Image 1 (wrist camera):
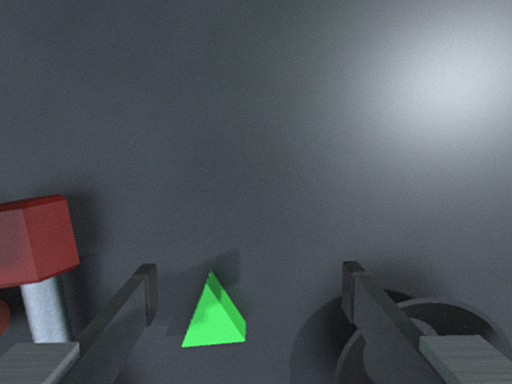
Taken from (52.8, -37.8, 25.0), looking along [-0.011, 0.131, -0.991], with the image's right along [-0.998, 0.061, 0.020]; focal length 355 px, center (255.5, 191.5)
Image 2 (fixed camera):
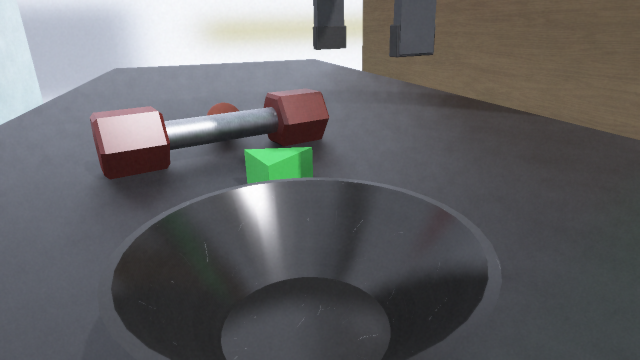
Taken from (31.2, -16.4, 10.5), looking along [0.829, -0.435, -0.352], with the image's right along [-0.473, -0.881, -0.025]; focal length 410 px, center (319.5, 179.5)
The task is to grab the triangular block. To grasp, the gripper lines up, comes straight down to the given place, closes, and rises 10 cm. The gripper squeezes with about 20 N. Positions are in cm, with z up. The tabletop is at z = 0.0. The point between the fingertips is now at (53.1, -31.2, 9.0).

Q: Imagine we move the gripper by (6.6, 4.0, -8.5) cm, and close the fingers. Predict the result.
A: A finger hits the triangular block on the way in.
